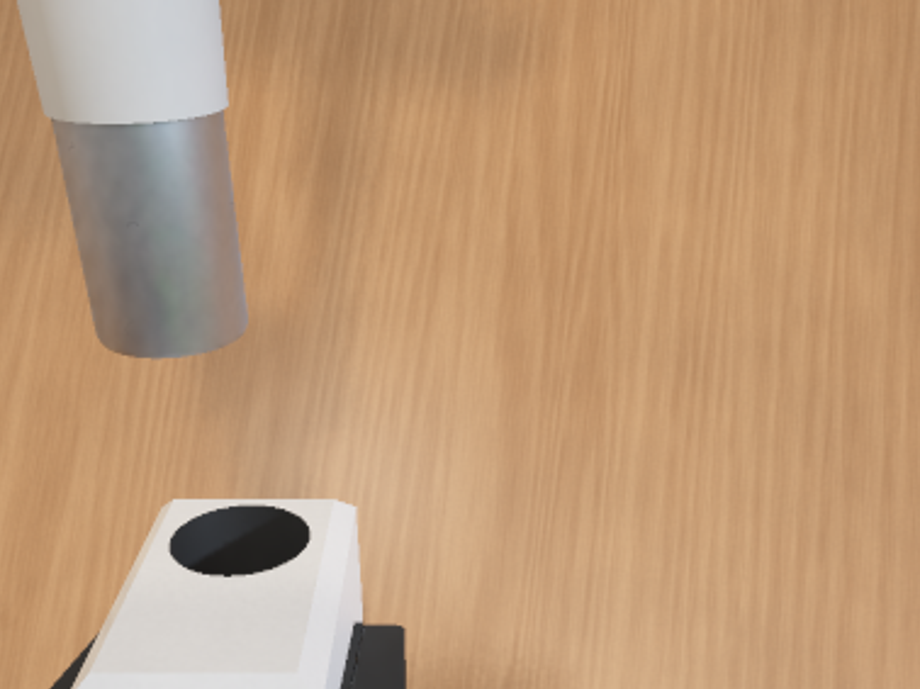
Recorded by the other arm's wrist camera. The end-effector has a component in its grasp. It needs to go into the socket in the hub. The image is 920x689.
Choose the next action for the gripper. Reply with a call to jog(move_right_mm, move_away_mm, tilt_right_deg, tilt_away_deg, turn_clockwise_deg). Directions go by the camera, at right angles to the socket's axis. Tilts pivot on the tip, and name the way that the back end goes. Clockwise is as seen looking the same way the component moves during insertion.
jog(3.5, 5.8, 0, 1, 0)

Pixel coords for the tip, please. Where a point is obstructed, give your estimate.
(174, 332)

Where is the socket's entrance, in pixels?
(240, 538)

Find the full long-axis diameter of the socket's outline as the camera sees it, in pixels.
142 px

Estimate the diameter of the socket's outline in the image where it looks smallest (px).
69 px

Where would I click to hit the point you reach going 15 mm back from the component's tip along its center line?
(146, 158)

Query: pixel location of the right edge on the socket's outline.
(309, 529)

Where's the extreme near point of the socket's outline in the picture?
(246, 575)

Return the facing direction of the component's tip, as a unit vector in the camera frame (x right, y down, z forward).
[0.00, 0.83, 0.56]

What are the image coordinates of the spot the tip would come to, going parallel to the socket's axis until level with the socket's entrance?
(211, 569)

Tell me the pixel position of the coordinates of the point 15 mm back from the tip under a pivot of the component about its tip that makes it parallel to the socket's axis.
(147, 157)
